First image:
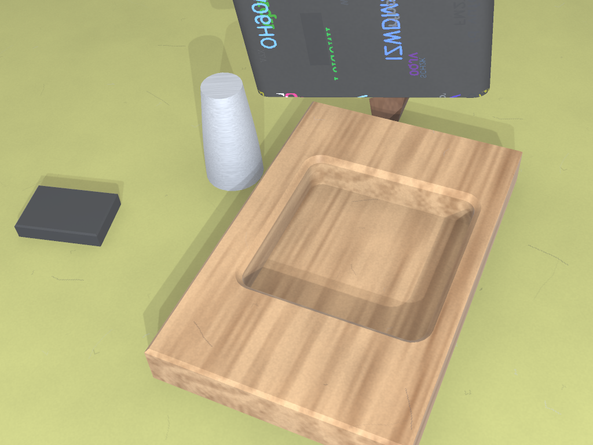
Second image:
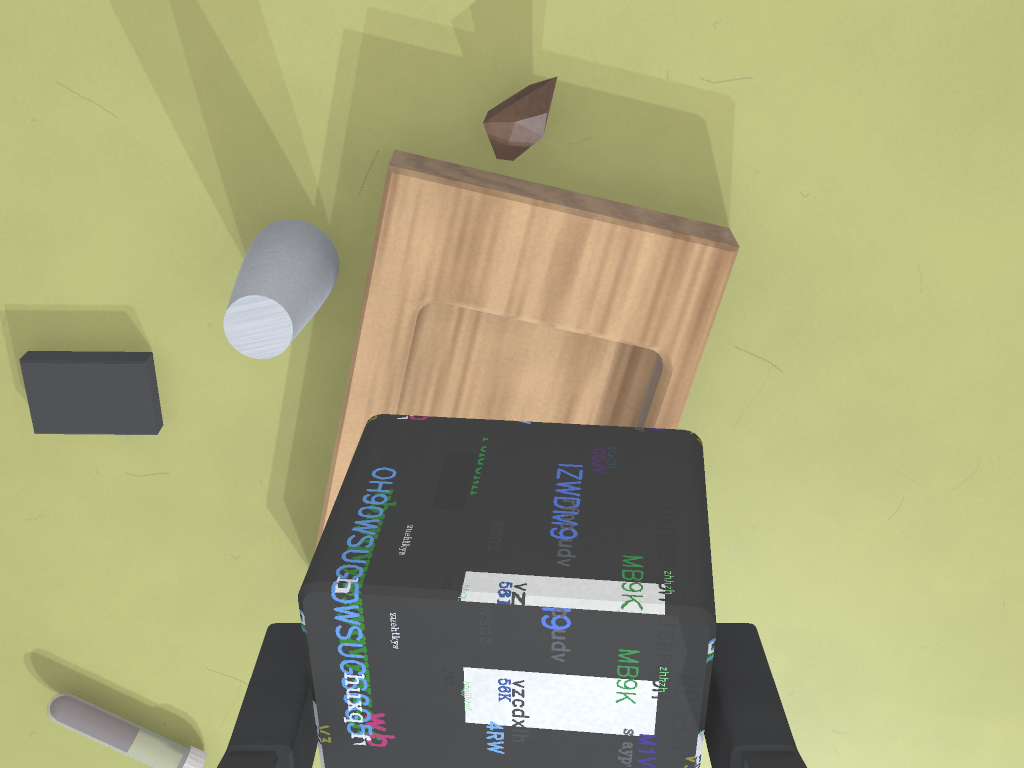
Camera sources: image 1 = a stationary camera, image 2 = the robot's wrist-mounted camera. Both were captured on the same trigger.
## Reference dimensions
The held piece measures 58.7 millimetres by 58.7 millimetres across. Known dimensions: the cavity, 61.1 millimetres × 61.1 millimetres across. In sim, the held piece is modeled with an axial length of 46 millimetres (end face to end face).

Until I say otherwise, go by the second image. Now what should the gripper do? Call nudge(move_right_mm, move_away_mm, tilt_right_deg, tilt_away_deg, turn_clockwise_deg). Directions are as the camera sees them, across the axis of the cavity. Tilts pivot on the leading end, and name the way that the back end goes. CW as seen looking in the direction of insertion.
nudge(-3.2, 15.3, 5, -5, 13)
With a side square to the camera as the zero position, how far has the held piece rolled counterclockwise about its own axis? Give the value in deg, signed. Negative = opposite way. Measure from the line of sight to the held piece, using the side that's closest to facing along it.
6
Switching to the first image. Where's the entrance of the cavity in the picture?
(361, 238)
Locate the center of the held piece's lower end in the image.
(381, 24)
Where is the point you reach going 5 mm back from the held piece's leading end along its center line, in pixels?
(380, 9)
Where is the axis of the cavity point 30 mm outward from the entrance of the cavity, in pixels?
(361, 172)
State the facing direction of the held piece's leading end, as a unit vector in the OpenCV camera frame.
[0.17, 0.61, 0.77]
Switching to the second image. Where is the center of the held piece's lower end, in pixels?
(531, 551)
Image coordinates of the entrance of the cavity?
(516, 438)
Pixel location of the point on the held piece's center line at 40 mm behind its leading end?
(508, 717)
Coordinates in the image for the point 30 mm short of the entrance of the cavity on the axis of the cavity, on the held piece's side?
(515, 502)
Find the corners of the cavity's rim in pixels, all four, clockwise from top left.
(420, 301), (669, 356), (602, 561), (374, 515)
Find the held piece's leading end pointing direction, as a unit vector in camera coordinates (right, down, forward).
[0.10, -0.51, 0.85]
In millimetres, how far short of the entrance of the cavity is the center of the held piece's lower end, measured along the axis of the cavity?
71.5 mm
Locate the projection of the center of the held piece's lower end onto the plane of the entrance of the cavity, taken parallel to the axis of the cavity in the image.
(529, 383)
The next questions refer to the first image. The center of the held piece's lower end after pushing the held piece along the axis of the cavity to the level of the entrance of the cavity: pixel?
(376, 205)
